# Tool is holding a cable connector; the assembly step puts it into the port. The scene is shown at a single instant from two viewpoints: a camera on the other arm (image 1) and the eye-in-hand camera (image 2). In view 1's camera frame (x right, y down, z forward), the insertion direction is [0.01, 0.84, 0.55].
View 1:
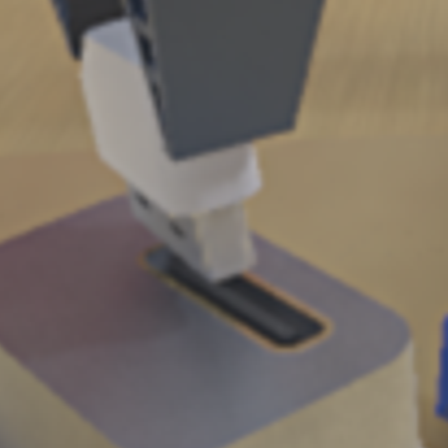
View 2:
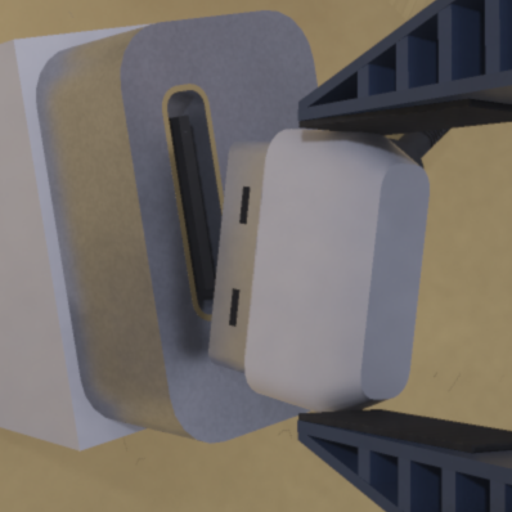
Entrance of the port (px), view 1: (229, 291)
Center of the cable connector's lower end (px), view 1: (190, 237)
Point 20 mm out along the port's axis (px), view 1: (211, 149)
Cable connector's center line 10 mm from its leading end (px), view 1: (174, 166)
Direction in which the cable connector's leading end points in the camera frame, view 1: [0.12, 0.87, 0.47]
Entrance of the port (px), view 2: (200, 202)
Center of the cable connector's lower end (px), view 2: (233, 252)
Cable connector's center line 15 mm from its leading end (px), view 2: (317, 268)
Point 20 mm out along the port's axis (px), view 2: (303, 197)
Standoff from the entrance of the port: 5.1 mm
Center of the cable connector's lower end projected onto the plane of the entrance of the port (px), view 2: (209, 252)
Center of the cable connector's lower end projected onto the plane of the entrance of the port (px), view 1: (195, 271)
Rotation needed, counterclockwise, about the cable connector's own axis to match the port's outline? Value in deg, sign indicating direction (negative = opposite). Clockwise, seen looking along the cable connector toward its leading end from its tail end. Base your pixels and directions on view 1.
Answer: 12
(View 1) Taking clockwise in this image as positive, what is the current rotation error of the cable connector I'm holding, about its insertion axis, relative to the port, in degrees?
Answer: +12°
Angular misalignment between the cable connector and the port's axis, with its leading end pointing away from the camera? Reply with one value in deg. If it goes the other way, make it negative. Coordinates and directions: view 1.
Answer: -6
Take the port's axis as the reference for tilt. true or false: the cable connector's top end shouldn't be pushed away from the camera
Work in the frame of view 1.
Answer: true
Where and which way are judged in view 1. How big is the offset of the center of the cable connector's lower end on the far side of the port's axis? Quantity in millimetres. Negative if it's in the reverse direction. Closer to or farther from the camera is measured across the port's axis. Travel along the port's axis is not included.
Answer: 6.8
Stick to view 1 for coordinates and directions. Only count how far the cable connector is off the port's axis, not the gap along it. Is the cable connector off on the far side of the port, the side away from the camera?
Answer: Yes
